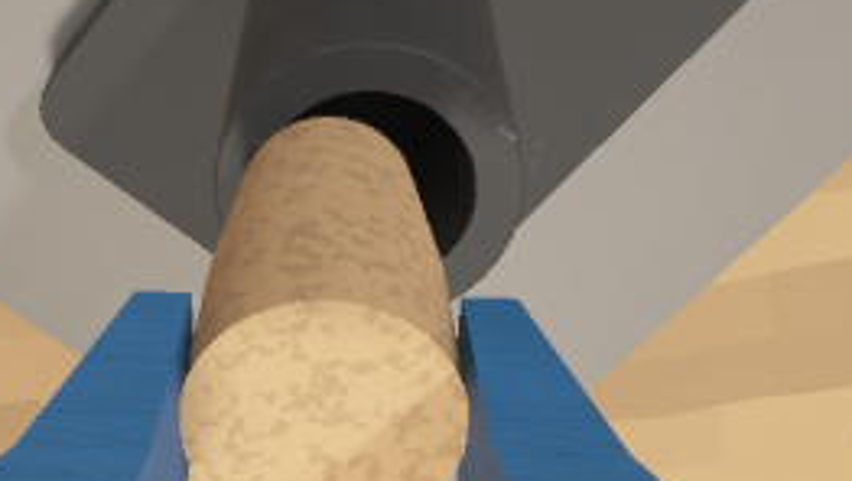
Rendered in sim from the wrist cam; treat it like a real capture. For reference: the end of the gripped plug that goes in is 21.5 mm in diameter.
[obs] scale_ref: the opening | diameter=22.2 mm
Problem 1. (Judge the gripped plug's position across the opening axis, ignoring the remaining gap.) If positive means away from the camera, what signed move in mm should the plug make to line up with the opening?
+0.9 mm
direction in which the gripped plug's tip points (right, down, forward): [0.01, -0.55, 0.83]
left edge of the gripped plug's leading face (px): [243, 194]
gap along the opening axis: 0.0028 m
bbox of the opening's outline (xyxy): [260, 90, 476, 285]
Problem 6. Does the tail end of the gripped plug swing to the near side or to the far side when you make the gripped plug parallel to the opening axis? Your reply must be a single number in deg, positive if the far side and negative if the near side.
0
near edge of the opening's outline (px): [371, 90]
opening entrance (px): [368, 192]
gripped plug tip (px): [328, 195]
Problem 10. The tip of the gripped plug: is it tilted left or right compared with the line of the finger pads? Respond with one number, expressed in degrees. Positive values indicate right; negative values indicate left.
0
